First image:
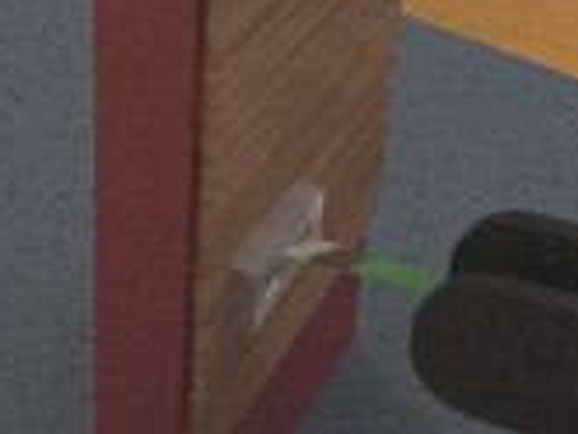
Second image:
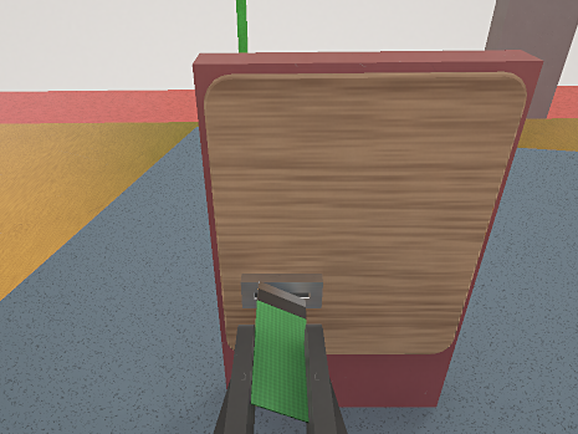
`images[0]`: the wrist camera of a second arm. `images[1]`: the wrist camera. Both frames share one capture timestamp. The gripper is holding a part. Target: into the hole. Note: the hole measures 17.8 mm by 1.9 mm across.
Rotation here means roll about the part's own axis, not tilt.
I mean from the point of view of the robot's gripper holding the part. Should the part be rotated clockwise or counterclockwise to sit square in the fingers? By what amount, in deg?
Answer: Counterclockwise, 26.6°
